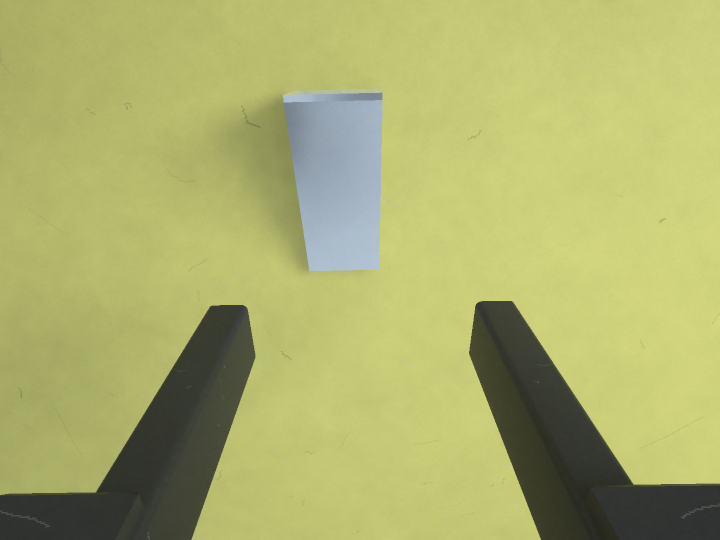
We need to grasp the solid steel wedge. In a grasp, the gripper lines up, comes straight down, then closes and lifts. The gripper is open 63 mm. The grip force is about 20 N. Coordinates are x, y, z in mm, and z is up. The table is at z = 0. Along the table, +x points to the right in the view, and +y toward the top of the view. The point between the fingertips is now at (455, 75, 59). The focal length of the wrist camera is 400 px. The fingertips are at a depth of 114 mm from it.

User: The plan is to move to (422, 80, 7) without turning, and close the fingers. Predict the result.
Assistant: A finger hits the solid steel wedge on the way in.

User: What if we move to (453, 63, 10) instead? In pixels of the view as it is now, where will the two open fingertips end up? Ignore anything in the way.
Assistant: (277, 286) and (432, 284)
